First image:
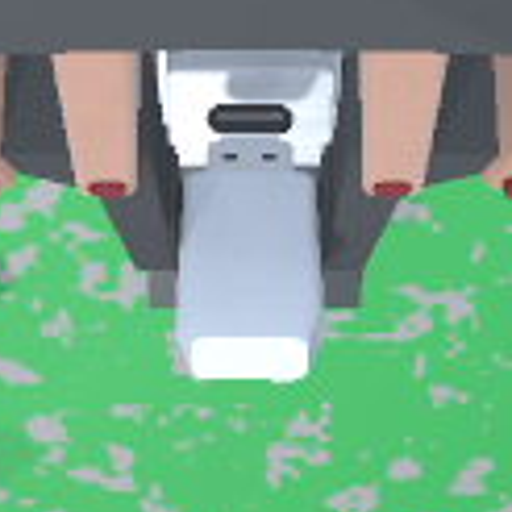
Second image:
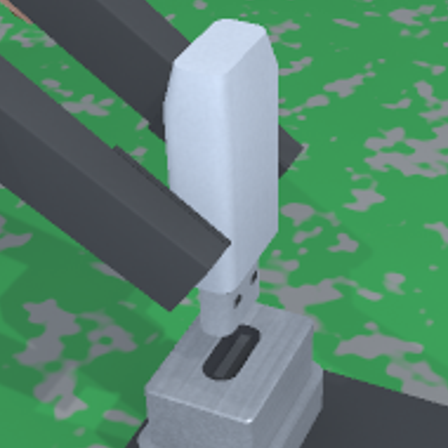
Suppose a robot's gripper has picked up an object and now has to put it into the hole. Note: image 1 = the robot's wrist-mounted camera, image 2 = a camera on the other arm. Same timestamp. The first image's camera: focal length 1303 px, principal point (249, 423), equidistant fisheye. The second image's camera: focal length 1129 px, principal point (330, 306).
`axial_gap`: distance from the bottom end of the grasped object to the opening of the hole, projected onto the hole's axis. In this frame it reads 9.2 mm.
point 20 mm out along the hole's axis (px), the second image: (228, 257)
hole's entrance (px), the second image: (232, 352)
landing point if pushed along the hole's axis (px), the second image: (232, 352)
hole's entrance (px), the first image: (250, 119)
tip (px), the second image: (230, 310)
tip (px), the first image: (249, 152)
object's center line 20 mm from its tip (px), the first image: (249, 231)
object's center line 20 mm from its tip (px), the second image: (226, 208)
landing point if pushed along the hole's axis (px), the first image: (249, 119)
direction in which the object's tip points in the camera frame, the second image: [-0.03, 0.76, 0.65]
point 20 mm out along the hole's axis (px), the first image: (250, 192)
